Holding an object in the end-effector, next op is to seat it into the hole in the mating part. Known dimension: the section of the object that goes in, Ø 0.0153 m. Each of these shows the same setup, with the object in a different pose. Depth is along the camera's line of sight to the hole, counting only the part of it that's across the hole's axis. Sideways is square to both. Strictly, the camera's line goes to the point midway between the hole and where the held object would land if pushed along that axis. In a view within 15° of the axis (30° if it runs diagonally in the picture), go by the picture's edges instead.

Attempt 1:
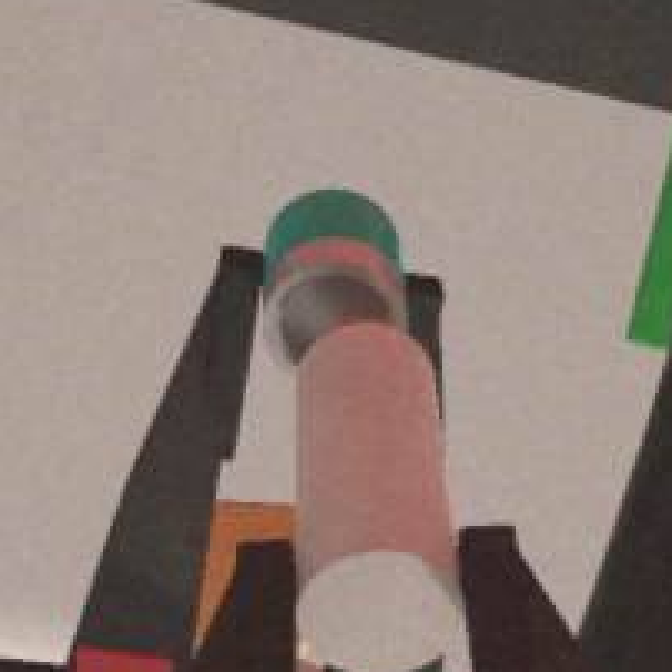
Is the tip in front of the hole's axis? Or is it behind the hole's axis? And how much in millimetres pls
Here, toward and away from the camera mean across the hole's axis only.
3 mm behind
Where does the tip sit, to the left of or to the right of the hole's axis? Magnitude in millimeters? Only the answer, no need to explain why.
4 mm right

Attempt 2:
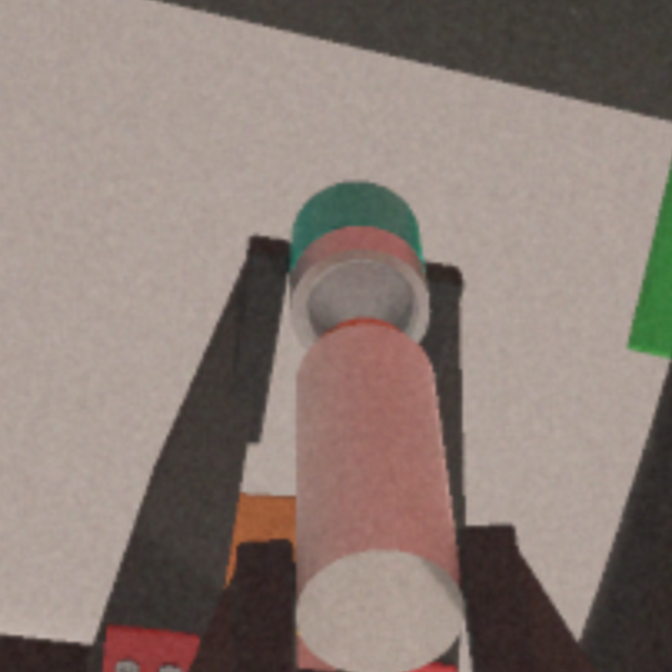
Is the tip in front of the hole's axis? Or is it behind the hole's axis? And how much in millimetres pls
0 mm
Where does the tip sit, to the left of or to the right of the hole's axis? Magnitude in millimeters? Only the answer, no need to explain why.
0 mm

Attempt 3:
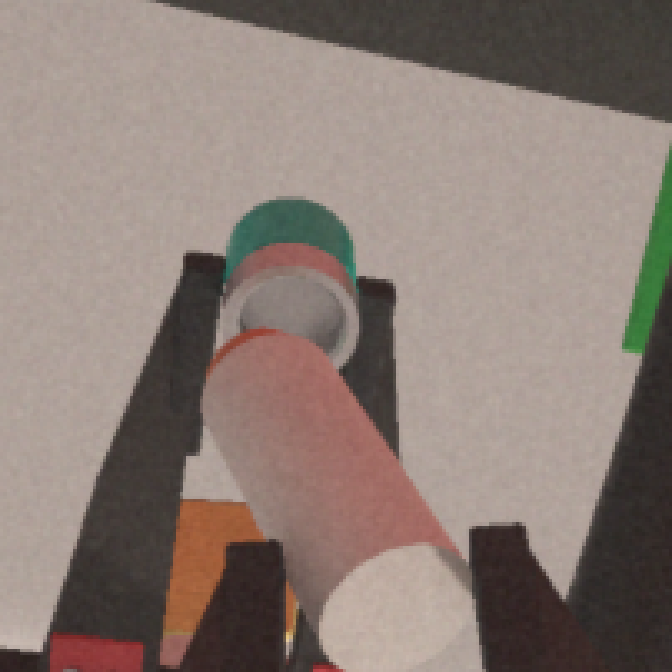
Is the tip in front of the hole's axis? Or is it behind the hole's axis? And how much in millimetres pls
3 mm in front
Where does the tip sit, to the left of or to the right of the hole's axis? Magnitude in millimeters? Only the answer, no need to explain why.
5 mm left

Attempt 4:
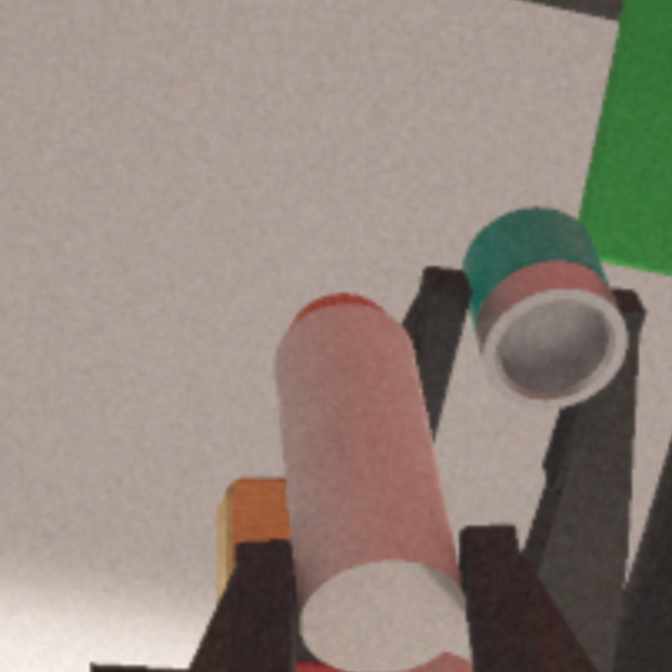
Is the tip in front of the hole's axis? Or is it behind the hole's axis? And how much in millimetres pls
12 mm in front
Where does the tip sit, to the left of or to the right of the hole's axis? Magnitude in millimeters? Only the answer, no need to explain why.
30 mm left

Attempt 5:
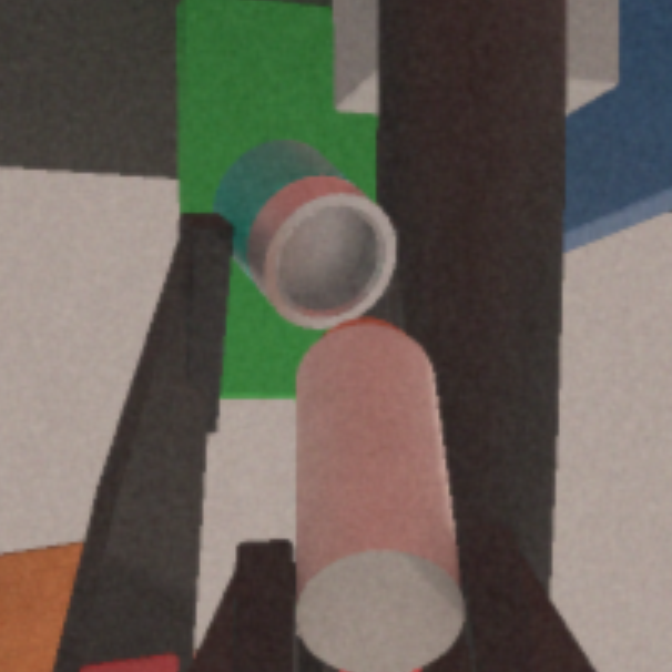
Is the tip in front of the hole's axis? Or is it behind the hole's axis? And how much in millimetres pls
7 mm behind
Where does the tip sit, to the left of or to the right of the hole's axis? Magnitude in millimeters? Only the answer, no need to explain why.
6 mm left

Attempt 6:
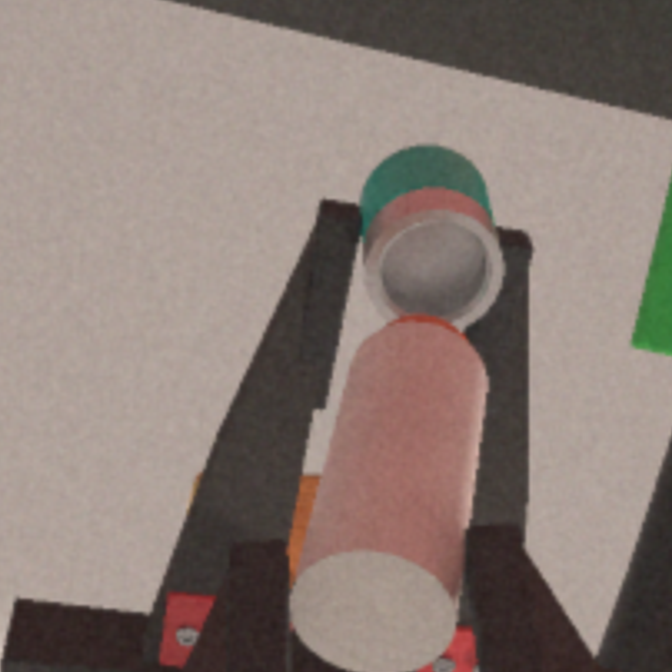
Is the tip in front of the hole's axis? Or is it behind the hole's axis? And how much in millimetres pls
3 mm behind
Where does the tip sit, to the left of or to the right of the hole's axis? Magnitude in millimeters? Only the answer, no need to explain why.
3 mm left

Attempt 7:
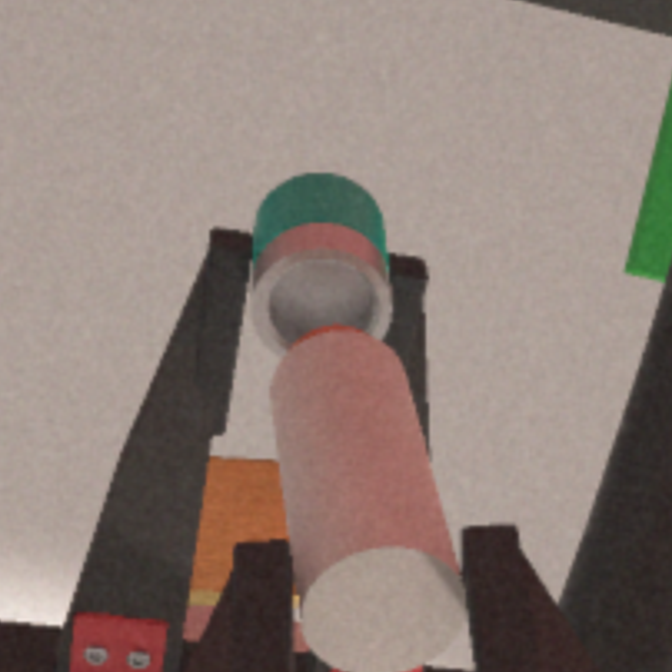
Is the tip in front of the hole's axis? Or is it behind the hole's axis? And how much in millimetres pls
2 mm behind
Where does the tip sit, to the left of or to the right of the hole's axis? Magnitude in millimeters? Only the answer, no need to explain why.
2 mm right
